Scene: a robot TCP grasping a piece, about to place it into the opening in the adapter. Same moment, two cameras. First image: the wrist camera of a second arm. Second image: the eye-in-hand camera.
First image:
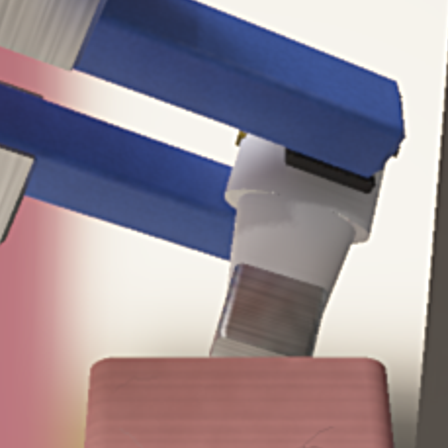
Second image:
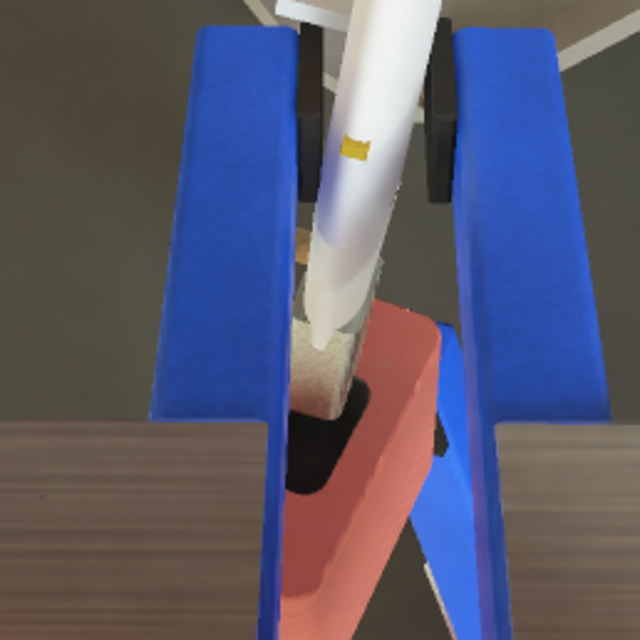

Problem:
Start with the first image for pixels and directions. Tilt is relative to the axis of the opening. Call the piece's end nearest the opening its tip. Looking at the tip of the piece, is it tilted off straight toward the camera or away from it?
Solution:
Away

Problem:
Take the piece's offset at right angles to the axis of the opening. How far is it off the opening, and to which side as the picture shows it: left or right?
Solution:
3.2 mm to the right

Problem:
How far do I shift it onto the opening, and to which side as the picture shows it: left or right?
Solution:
3.2 mm to the left

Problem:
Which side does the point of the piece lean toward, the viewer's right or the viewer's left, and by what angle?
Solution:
The viewer's left, 14°
